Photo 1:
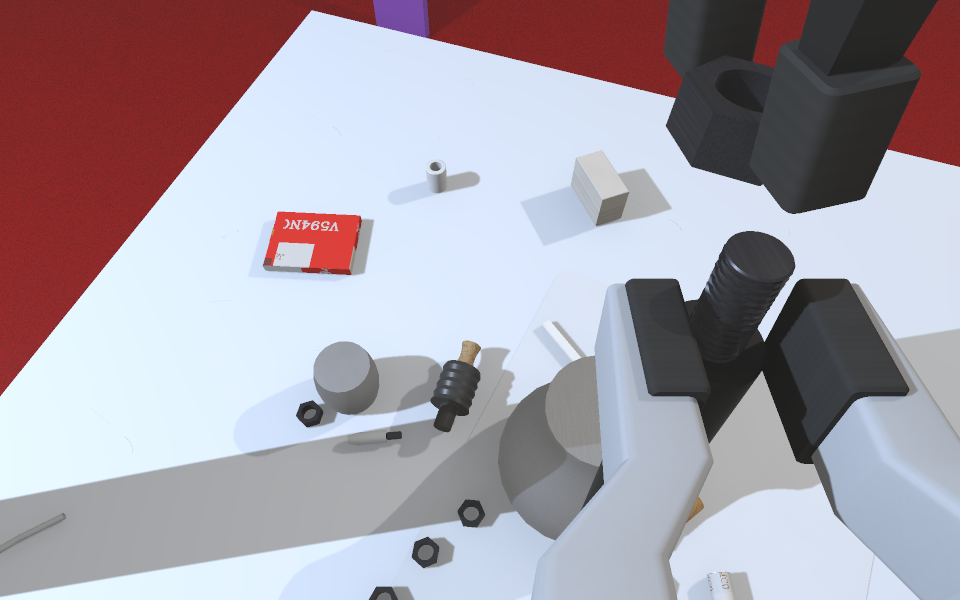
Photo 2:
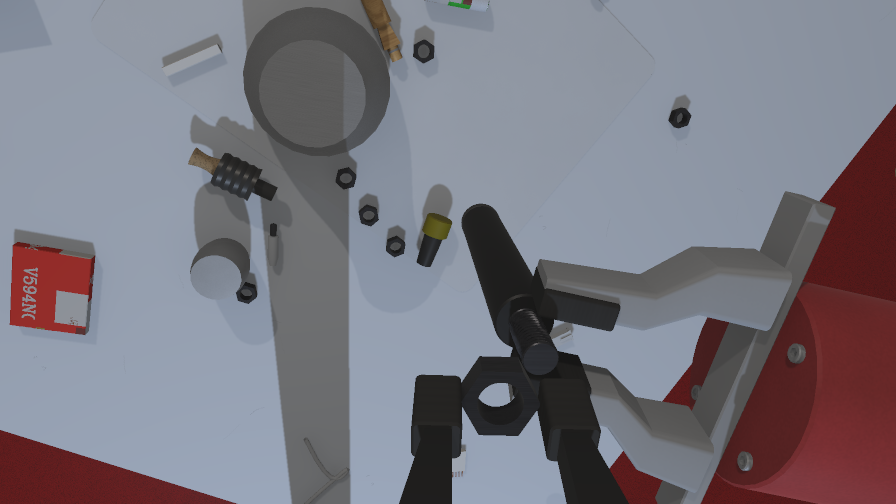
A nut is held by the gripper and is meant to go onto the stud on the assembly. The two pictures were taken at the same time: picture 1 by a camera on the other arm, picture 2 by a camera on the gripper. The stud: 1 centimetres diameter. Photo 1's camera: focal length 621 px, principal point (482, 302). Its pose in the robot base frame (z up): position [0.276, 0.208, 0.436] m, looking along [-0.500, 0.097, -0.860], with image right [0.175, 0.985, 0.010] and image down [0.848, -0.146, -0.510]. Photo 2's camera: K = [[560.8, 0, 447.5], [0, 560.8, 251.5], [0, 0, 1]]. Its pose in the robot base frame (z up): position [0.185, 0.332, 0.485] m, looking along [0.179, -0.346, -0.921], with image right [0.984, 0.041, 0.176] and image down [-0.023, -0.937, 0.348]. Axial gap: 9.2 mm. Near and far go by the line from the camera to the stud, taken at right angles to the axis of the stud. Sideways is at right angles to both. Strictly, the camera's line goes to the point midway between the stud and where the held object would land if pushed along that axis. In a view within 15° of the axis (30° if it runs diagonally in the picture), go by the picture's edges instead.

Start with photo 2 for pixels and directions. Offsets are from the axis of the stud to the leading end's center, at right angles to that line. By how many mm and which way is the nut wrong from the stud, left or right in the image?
12.7 mm left
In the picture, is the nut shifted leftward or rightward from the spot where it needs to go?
It's shifted leftward.
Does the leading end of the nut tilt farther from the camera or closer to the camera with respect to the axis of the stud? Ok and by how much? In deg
farther, 5.7°
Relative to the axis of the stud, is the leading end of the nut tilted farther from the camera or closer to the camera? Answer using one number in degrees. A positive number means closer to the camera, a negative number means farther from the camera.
-5.7
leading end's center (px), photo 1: (729, 145)
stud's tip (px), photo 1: (760, 254)
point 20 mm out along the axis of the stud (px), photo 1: (825, 138)
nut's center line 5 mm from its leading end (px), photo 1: (744, 114)
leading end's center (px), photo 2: (496, 386)
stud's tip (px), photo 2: (540, 359)
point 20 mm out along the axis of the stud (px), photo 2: (560, 404)
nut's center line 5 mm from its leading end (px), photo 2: (498, 396)
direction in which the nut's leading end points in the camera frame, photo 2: [-0.02, -0.24, 0.97]
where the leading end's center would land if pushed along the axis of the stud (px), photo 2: (491, 367)
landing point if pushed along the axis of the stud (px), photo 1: (709, 194)
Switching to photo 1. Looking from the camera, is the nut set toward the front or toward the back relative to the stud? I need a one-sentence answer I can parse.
It is set toward the back.
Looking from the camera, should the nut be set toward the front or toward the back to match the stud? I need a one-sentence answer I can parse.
It should be set toward the front.
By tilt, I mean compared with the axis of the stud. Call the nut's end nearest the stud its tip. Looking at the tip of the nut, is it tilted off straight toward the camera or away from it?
Toward
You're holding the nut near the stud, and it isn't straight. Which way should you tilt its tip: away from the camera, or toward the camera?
away
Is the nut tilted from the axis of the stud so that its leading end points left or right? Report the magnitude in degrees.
left, 2.0°
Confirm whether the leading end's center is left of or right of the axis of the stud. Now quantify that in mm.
left, 10.0 mm
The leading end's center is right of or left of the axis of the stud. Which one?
left
